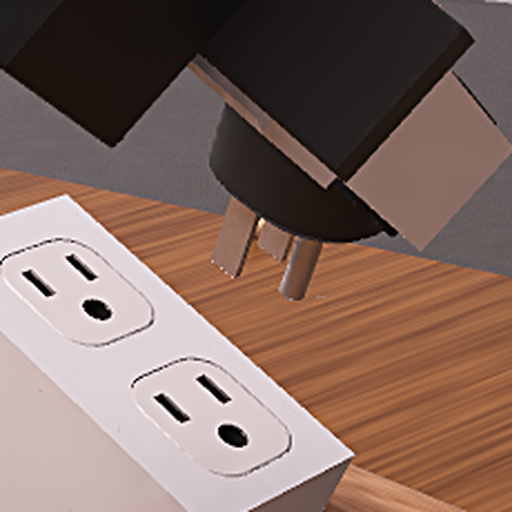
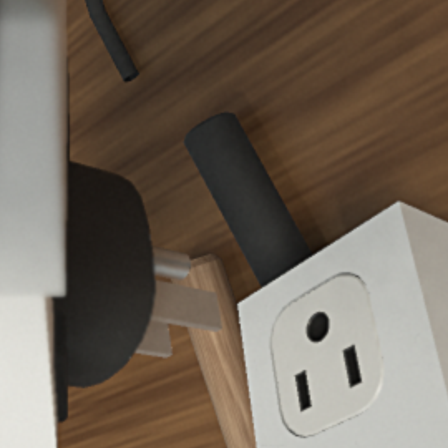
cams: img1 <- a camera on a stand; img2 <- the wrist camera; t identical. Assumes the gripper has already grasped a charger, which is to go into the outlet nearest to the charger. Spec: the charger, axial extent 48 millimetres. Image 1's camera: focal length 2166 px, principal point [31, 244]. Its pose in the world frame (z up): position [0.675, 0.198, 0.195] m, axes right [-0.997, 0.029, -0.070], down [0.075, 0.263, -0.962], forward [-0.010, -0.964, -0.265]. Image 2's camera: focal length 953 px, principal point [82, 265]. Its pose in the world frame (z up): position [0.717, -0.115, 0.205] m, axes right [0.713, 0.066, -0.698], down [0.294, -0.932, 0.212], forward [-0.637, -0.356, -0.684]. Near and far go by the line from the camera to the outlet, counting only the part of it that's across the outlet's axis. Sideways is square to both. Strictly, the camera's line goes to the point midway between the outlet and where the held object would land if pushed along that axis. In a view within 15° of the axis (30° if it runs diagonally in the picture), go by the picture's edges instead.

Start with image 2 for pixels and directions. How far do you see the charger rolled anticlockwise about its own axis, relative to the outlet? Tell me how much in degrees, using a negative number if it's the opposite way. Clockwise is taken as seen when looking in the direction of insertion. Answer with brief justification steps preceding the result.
Across its leading end, its midline runs from [181, 255] to [195, 343]
Matched to the outlet, that would run from [180, 256] to [197, 342]
So it's rolled about 3° clockwise
=> -3
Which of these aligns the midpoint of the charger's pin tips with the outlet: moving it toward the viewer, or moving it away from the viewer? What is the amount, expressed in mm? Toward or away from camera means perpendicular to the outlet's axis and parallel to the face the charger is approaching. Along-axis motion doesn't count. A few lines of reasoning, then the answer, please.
Image 2: leading end at [188, 298], outlet at [322, 354]
Image 1: leading end at [267, 276], outlet at [211, 415]
Let g be the gap along the axis, d the offset away from image 2's camera, and s the offset downward in image 2
s ≈ -2.4 mm
In image 2 it looks 23.7 mm out along the axis: 0.72 g + 0.69 d + 0.01 s = 23.7
In image 1 it looks -2.4 mm across the axis (right is positive): 0.88 d - 0.48 s = -2.4
Solving: g = 36.8 mm, d = -4.0 mm
=> 4.0 mm away
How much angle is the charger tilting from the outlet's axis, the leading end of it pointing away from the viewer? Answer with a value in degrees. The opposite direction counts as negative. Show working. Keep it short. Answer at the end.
Leading end at [188, 298]
20 mm back along its center line: [92, 279]
If it were straight, that would be at [90, 267]
The difference has a component of 4.7 px toward the viewer
At about 3.1 px/mm, that's 4.7 / 3.1 = 1.5 mm
Its rear end leans asin(1.5 / 20) = 4° that way, so its leading end points away from the viewer
=> 4
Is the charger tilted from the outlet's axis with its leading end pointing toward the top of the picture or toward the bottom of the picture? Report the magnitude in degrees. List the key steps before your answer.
Leading end at [188, 298]
20 mm back along its center line: [92, 279]
If it were straight, that would be at [90, 267]
The difference has a component of 10.8 px toward the bottom of the picture
At about 6.29 px/mm, that's 10.8 / 6.29 = 1.7 mm
Its rear end leans asin(1.7 / 20) = 5° that way, so its leading end points toward the top of the picture
=> 5° up
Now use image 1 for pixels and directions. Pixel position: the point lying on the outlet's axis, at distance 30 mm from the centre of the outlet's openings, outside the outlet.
[270, 299]
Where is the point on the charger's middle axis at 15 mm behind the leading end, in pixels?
[292, 208]
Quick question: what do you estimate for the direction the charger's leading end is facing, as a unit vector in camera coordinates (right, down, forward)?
[-0.23, 0.82, 0.53]
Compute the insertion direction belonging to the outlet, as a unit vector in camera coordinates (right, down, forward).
[-0.32, 0.76, 0.57]
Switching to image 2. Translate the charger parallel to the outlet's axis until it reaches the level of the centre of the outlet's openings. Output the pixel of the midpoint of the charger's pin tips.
[340, 347]
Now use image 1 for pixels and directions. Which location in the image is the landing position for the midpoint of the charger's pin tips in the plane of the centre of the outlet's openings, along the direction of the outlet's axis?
[194, 421]
